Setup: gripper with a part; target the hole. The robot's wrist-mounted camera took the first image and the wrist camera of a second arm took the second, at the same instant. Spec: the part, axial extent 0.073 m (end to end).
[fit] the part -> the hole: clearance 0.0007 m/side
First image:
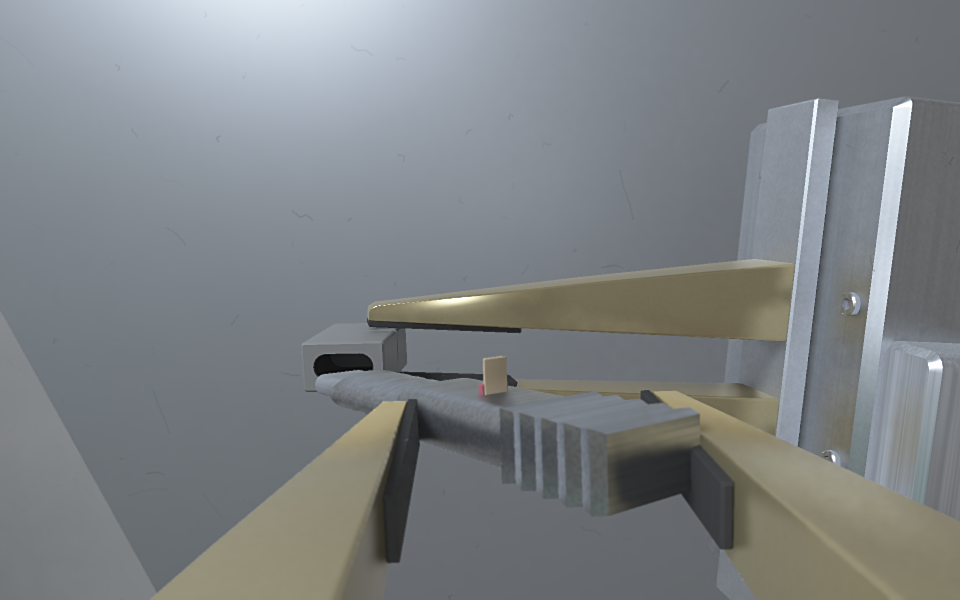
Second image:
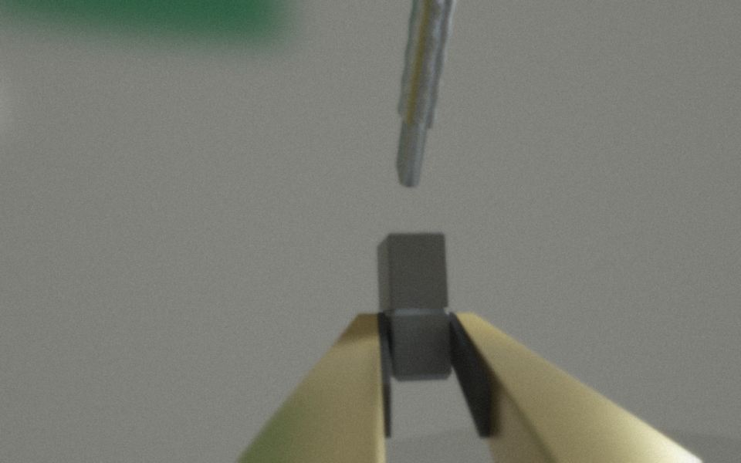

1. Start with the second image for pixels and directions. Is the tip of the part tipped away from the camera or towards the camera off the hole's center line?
away
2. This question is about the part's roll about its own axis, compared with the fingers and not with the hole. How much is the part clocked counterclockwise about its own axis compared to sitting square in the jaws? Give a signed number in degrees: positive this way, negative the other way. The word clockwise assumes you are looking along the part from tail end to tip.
0
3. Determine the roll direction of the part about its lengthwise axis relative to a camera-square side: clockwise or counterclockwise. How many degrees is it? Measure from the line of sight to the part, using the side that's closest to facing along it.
10° counterclockwise
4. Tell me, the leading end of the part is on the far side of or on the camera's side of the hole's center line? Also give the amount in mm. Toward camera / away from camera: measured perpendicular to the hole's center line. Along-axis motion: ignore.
2 mm to the camera's side
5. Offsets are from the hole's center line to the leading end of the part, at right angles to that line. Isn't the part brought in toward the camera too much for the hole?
Yes
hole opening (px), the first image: (343, 367)
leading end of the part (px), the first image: (340, 381)
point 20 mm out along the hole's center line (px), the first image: (312, 393)
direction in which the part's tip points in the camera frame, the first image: [-0.58, -0.02, 0.81]
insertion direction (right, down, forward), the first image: [0.08, -0.13, 0.99]
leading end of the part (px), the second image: (406, 175)
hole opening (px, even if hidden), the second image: (408, 238)
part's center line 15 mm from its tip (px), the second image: (419, 92)
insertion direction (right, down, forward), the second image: [0.03, 0.99, -0.15]
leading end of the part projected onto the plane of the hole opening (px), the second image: (409, 236)
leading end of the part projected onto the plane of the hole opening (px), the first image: (355, 368)
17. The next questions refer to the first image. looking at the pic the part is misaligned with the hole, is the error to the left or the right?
to the right
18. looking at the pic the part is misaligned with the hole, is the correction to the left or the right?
to the left
